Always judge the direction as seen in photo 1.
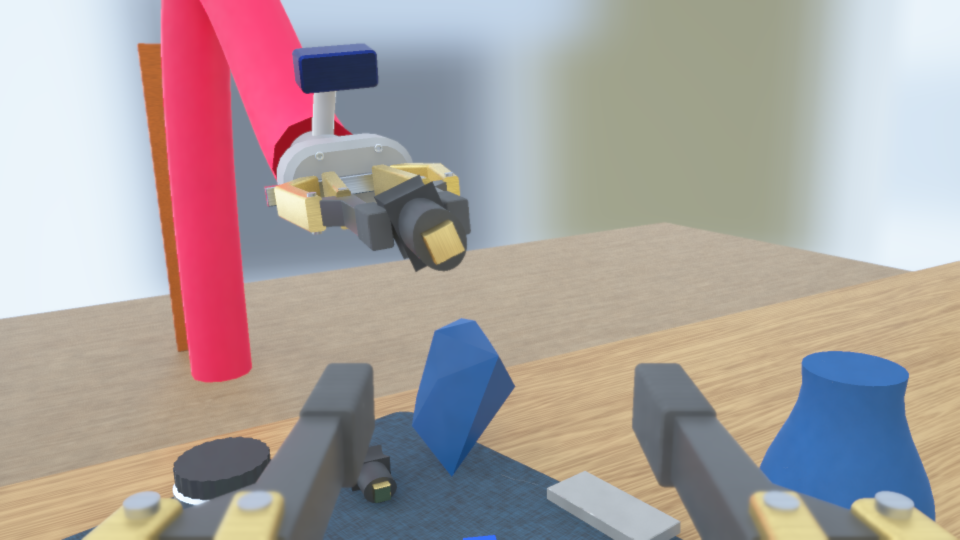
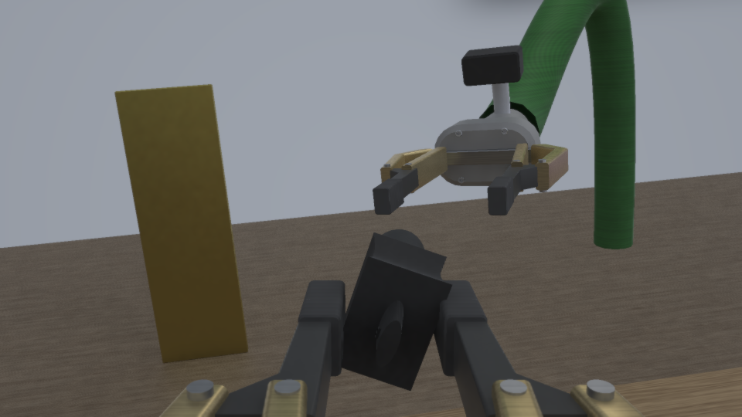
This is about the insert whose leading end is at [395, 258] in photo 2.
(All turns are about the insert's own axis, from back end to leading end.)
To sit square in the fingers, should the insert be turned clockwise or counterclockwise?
Clockwise
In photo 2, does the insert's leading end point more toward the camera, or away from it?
Away
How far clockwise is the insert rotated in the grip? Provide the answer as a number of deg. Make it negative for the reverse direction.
-18
